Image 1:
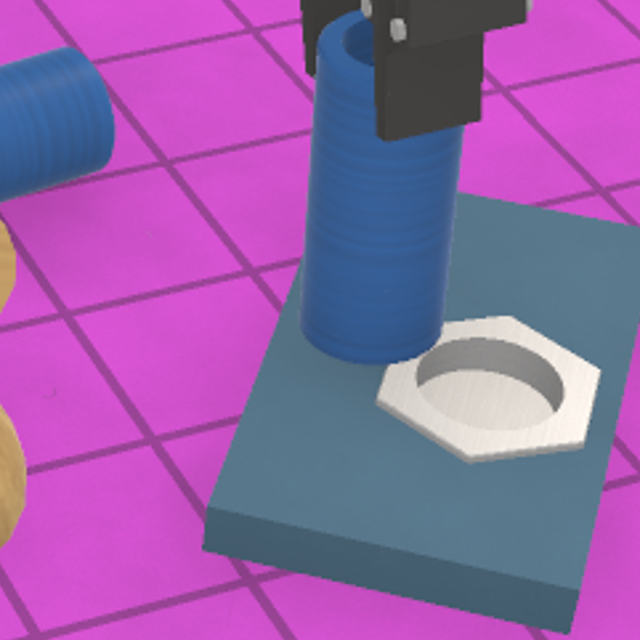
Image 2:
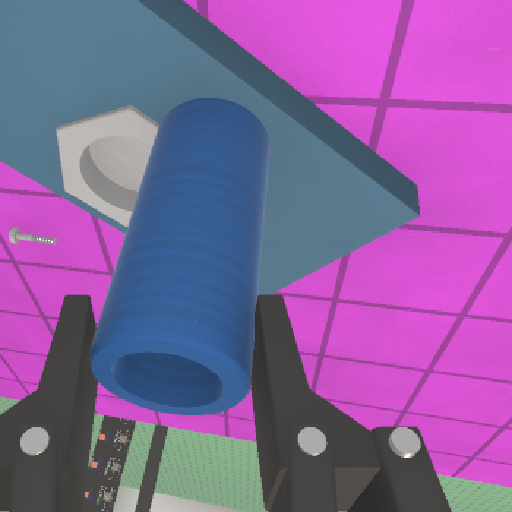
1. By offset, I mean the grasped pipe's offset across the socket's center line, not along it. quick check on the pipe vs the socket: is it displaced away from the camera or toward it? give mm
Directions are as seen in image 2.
toward the camera, 24.8 mm
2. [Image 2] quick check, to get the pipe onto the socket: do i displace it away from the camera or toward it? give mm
away from the camera, 24.8 mm
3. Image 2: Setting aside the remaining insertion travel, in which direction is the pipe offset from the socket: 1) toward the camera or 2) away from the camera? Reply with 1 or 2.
1
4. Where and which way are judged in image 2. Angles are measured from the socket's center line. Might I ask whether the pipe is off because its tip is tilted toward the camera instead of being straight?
No
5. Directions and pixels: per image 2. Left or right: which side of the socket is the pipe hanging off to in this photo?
right
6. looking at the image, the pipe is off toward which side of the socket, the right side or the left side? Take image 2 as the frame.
the right side
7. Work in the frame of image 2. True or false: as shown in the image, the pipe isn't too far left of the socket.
True
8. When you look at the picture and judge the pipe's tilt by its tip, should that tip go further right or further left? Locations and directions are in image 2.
The tip should go further right.
